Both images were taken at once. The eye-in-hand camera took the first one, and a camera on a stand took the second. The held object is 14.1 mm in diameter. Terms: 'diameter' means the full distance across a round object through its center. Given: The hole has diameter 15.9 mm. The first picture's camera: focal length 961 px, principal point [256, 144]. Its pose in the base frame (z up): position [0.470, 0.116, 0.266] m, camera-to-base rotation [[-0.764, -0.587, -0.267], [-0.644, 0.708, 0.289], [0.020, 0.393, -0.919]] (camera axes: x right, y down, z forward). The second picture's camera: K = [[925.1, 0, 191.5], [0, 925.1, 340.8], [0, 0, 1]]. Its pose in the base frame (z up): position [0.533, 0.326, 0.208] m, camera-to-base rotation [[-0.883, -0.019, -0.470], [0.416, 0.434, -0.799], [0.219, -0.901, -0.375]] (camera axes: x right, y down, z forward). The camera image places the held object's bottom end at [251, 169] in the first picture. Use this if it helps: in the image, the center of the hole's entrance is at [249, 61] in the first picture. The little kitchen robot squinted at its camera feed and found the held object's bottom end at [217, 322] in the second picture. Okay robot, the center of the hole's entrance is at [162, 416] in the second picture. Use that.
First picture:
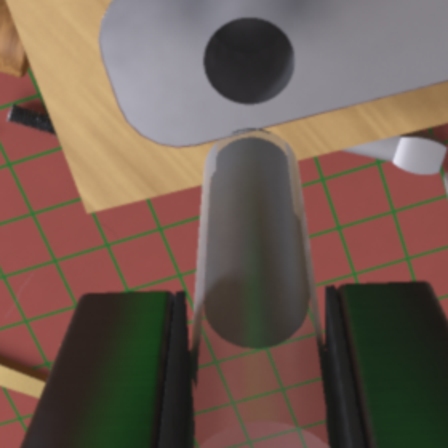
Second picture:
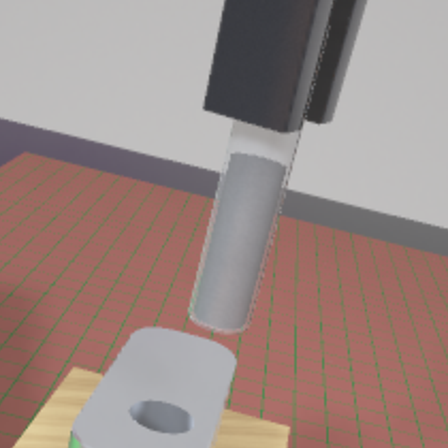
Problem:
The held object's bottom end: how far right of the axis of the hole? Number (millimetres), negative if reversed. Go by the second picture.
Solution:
7.3
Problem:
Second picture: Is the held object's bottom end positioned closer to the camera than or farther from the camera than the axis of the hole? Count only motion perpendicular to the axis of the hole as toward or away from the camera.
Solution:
closer
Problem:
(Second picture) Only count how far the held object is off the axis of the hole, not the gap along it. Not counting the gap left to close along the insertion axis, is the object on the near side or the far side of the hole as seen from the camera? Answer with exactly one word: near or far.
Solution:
near
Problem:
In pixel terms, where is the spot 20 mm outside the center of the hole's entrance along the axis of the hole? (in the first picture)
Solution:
[251, 102]
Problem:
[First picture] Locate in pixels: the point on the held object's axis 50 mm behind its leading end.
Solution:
[258, 374]
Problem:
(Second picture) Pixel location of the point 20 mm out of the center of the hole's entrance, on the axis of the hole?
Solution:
[180, 340]
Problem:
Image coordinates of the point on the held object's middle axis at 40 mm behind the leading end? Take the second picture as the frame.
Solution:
[262, 147]
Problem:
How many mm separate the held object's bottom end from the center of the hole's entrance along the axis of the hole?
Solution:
27.5 mm
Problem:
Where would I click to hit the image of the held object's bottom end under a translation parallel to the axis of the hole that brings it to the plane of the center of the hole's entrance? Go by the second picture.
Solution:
[191, 429]
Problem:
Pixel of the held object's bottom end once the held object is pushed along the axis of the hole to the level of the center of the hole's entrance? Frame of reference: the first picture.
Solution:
[248, 104]
